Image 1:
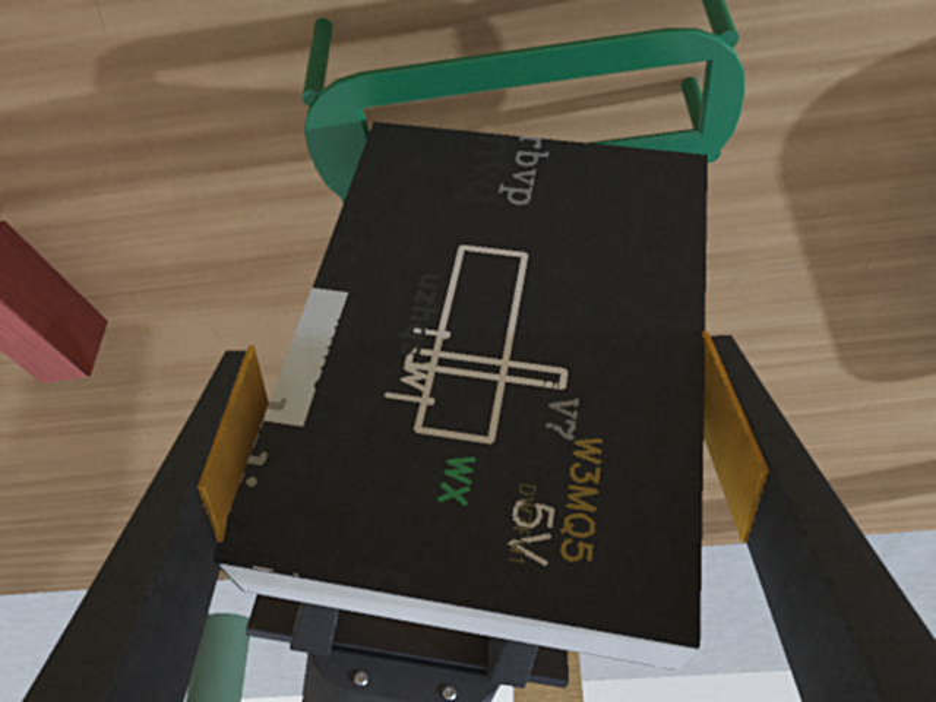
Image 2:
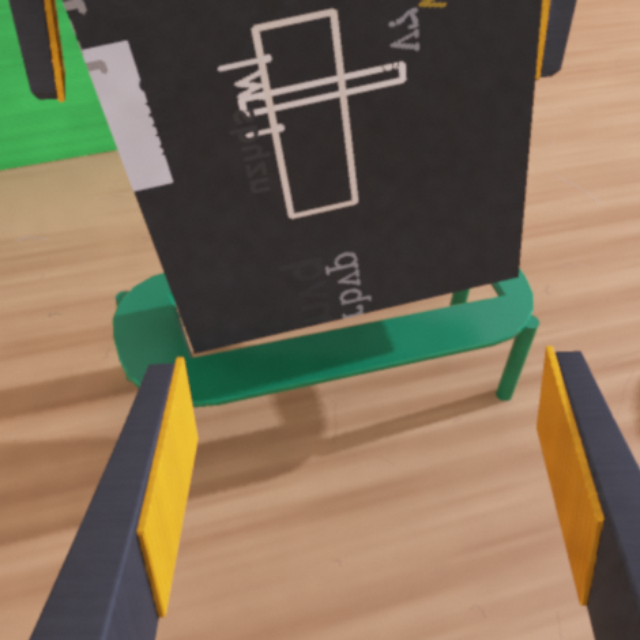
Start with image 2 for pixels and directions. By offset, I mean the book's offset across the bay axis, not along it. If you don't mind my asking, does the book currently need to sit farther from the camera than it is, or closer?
farther
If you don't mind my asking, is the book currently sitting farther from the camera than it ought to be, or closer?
closer
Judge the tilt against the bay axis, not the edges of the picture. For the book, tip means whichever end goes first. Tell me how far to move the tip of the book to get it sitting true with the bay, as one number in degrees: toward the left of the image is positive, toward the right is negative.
10°
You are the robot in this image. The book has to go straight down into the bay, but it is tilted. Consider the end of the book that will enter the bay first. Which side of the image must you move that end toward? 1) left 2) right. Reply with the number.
1
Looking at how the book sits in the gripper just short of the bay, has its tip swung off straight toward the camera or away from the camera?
Its tip has swung 5° away from the camera.
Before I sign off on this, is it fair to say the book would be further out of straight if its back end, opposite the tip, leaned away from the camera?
No
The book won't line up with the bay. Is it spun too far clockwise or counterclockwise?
It's spun 7° too far clockwise.
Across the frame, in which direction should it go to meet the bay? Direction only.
left
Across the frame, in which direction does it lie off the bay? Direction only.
right
